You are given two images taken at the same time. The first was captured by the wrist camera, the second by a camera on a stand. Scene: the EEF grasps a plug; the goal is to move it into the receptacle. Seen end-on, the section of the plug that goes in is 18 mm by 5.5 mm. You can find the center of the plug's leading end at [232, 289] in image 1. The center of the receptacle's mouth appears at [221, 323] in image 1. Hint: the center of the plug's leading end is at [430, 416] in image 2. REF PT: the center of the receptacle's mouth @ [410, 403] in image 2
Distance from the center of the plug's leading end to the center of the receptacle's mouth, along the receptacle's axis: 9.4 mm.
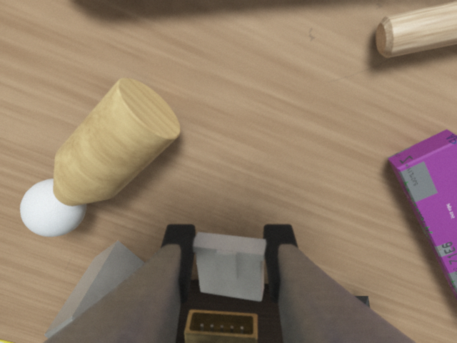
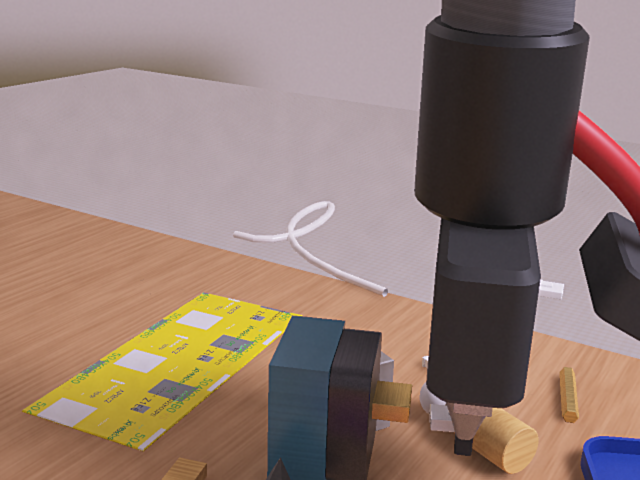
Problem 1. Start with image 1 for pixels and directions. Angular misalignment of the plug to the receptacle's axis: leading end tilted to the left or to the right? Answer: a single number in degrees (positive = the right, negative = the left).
3
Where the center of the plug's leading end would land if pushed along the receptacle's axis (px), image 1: [232, 311]
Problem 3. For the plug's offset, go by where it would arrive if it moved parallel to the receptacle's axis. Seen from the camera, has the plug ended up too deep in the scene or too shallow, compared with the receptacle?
Too deep
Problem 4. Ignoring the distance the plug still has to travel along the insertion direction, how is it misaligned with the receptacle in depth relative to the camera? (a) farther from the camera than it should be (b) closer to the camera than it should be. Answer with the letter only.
a
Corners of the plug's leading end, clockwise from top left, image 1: [205, 278], [264, 286], [261, 302], [200, 292]
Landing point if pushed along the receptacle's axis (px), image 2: [409, 414]
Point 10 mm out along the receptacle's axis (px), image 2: [432, 405]
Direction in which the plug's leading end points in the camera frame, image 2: [-0.99, -0.07, 0.09]
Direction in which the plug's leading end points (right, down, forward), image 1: [0.05, 0.89, 0.45]
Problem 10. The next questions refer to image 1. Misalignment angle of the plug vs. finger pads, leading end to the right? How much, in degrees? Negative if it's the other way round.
3
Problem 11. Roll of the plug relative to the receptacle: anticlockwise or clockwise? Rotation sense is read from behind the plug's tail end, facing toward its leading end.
Clockwise
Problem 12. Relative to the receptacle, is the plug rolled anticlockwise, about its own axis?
No
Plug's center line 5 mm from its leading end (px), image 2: [441, 417]
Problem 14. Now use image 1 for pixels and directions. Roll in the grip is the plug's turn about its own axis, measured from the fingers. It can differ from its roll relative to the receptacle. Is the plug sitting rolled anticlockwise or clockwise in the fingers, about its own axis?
Clockwise
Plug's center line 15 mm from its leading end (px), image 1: [229, 250]
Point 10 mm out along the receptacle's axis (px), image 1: [221, 299]
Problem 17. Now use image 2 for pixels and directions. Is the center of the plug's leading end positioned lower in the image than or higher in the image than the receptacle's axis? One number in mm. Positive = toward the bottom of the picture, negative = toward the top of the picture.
5
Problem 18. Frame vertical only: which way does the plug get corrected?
Toward the top
